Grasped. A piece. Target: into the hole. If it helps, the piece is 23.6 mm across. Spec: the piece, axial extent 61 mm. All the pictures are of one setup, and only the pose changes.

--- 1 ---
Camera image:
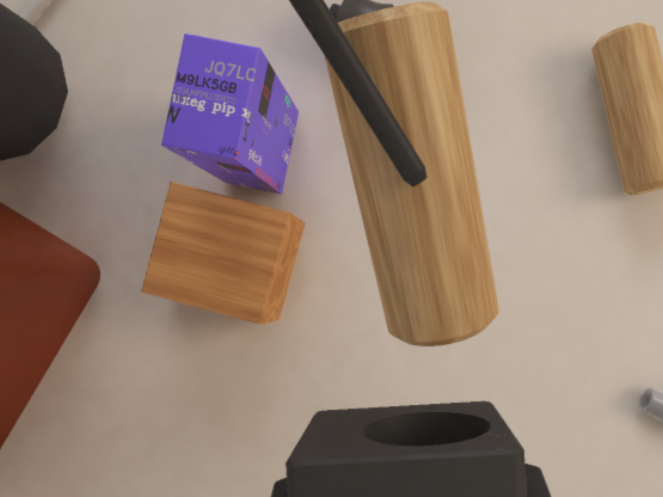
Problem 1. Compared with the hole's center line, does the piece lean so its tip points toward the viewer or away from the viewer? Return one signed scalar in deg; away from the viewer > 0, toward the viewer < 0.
17
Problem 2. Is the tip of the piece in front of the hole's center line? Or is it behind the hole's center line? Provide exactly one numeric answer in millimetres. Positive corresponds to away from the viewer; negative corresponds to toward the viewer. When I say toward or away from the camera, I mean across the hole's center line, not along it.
-9.9
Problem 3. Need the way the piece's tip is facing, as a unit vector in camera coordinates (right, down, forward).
[0.21, 0.93, 0.29]

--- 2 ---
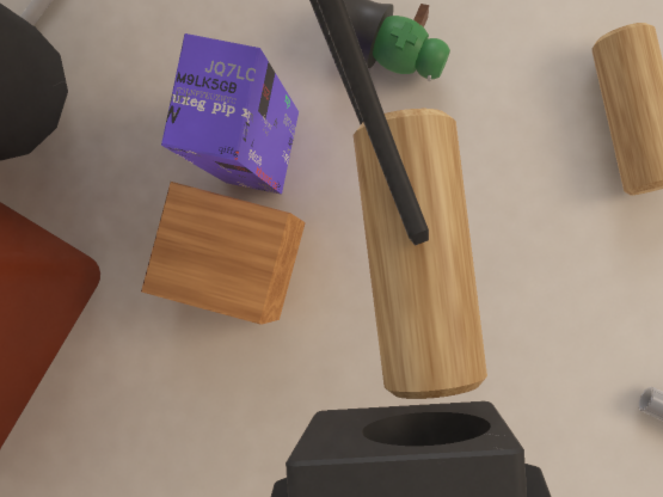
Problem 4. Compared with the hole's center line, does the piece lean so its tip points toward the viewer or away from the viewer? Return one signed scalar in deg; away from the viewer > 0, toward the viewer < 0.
-1
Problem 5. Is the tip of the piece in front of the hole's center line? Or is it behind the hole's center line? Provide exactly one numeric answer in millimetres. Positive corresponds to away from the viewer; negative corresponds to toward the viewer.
0.4
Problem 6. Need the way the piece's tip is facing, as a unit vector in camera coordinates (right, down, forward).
[0.12, 0.99, 0.00]

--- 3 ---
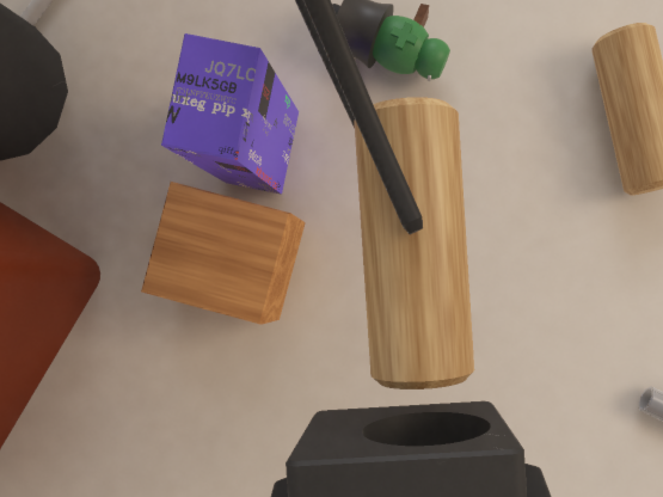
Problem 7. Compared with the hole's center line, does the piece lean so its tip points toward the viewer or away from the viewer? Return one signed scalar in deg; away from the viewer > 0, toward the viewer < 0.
0
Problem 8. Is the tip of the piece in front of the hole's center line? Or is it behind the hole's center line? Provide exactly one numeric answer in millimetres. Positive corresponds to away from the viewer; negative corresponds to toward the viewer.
0.0
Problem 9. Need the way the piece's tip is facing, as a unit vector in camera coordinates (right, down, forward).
[0.06, 1.00, 0.02]

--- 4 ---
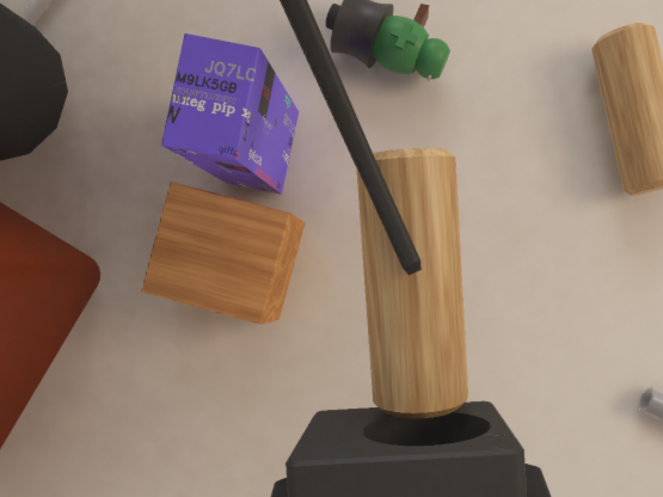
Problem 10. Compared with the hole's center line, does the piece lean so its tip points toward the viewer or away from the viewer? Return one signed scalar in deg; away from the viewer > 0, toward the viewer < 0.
5
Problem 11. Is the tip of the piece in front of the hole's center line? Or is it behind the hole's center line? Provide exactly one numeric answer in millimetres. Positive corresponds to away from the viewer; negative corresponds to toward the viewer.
12.0
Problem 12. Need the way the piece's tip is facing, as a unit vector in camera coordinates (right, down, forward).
[0.07, 0.99, 0.11]

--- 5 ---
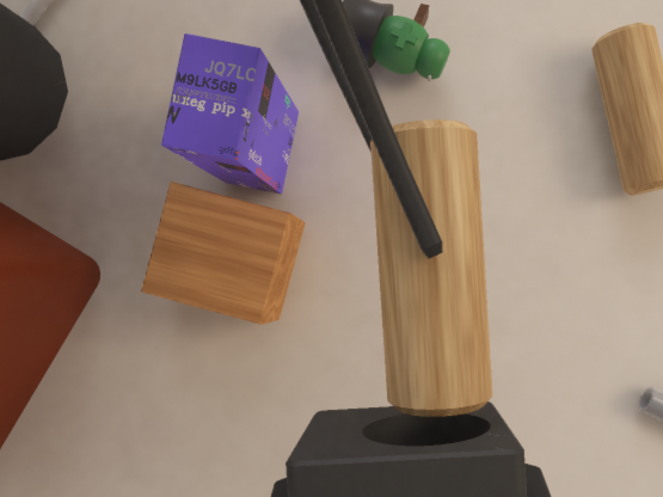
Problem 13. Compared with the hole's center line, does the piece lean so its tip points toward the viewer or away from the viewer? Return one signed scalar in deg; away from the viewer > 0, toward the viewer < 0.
1
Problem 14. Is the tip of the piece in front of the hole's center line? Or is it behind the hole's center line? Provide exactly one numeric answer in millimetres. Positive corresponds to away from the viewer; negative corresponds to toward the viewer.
-1.5
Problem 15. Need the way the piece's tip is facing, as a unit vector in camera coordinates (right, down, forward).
[0.07, 1.00, 0.03]

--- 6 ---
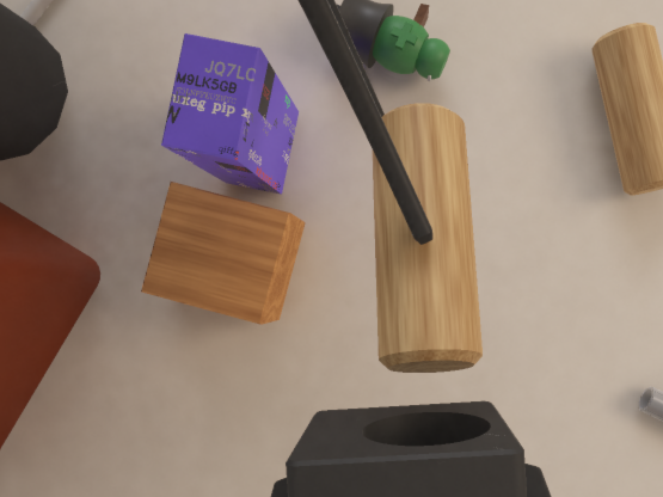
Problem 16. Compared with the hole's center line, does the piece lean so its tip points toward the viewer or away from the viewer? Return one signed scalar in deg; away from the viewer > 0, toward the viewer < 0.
-17
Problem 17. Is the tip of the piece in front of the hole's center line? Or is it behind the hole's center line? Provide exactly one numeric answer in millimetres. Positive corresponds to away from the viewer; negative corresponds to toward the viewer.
-1.0
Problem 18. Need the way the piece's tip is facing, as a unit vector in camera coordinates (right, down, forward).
[0.03, 0.96, -0.28]

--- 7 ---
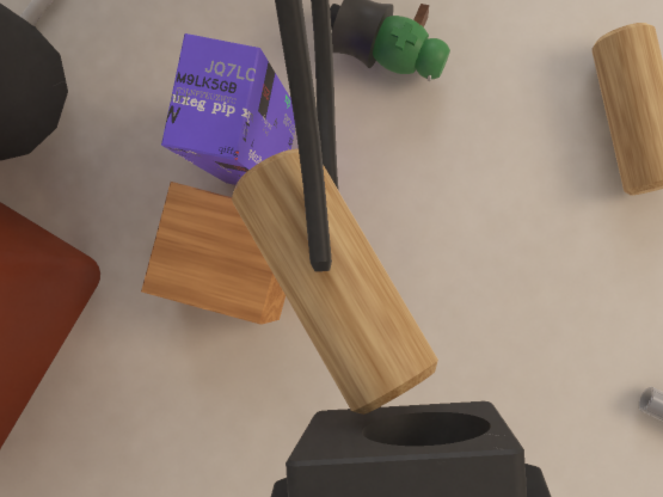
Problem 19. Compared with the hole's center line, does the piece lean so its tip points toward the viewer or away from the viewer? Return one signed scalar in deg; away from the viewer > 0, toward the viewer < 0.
-7
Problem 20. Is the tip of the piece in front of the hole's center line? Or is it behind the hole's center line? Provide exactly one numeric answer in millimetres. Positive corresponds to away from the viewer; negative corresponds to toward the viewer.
4.0
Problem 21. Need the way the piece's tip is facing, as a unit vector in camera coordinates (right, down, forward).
[0.51, 0.86, -0.10]

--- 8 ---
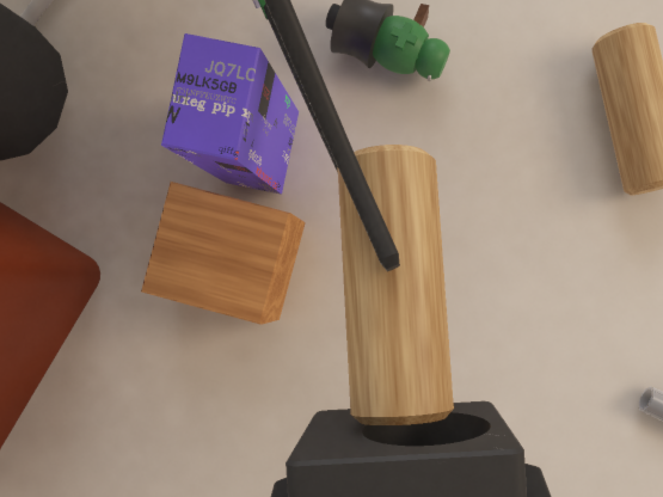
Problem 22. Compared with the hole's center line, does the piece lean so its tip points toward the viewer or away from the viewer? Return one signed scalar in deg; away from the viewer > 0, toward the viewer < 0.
-7
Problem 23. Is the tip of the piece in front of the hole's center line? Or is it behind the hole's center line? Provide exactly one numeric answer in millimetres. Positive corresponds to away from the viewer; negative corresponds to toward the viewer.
0.1
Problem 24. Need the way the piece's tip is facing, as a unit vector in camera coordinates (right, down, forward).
[0.06, 0.99, -0.11]
